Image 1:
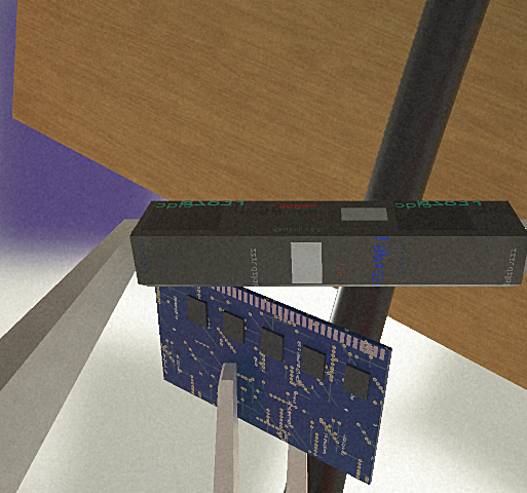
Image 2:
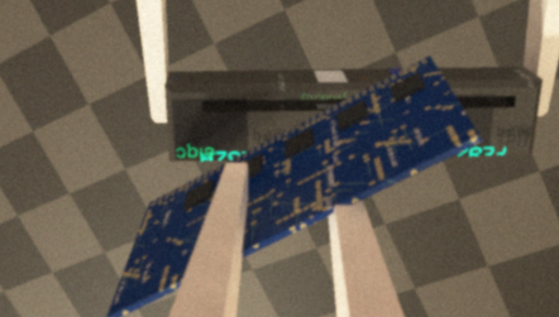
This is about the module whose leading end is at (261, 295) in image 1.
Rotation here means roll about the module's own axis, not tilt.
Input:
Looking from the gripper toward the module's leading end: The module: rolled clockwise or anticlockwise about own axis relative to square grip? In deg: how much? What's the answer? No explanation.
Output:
30° anticlockwise
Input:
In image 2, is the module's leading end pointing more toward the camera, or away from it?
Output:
Away
